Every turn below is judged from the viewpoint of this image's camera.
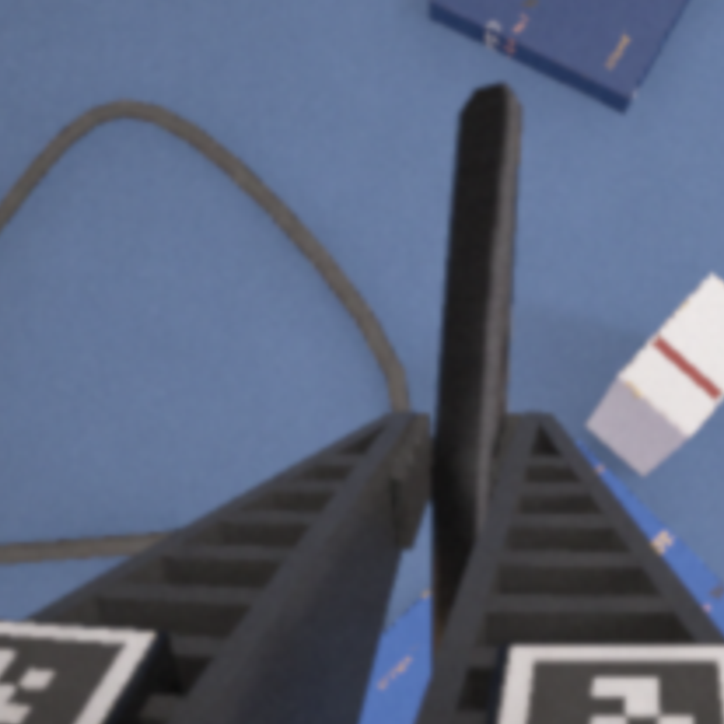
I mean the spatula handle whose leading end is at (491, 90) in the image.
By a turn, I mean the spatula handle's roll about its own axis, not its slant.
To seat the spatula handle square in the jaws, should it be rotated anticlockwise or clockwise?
clockwise

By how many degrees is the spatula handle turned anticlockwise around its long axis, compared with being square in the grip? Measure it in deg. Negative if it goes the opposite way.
+20.8
